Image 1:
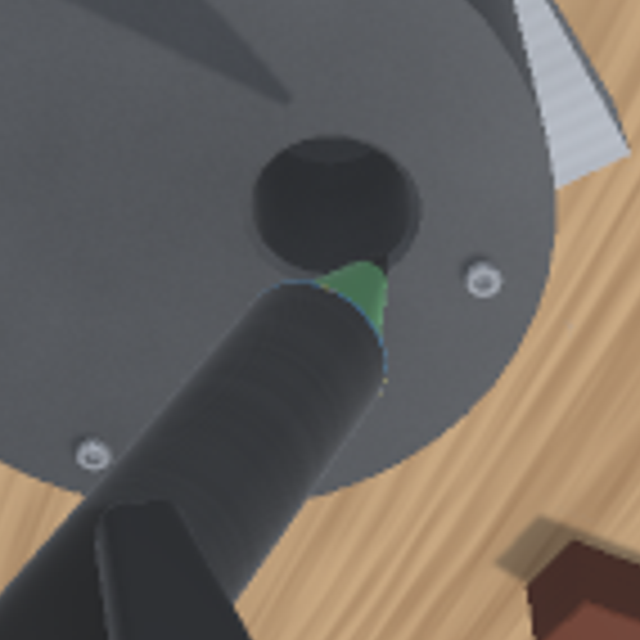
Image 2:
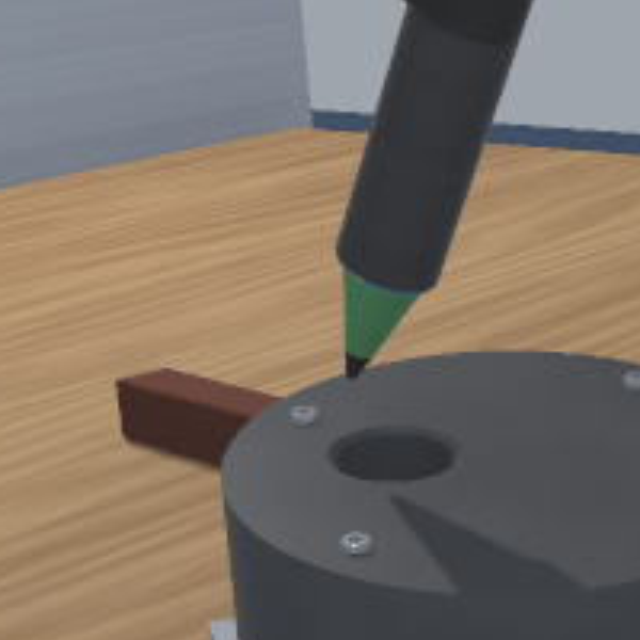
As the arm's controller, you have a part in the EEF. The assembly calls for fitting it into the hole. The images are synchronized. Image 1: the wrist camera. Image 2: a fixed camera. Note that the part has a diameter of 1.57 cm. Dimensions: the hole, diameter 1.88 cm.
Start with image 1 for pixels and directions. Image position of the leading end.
x=382, y=259
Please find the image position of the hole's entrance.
x=331, y=212
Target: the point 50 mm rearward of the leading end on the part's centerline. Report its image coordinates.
x=191, y=510
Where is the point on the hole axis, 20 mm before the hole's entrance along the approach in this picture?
x=333, y=313
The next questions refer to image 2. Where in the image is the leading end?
x=351, y=376
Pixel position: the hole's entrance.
x=394, y=453
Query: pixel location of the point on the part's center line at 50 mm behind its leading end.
x=442, y=88
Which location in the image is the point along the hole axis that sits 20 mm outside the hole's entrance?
x=387, y=332
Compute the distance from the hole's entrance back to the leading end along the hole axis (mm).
13.1 mm
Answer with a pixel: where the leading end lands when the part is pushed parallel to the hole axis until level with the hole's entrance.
x=356, y=455
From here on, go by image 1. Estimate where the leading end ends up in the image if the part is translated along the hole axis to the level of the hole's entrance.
x=378, y=195
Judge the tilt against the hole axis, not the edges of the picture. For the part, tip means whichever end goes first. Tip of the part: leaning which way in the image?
Right
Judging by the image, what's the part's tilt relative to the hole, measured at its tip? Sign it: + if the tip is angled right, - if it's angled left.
21°
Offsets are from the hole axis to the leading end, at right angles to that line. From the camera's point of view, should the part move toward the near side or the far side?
Toward the far side.
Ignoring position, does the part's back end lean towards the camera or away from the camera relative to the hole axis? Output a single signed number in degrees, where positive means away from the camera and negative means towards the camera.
-7
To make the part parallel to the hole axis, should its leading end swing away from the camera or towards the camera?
Towards
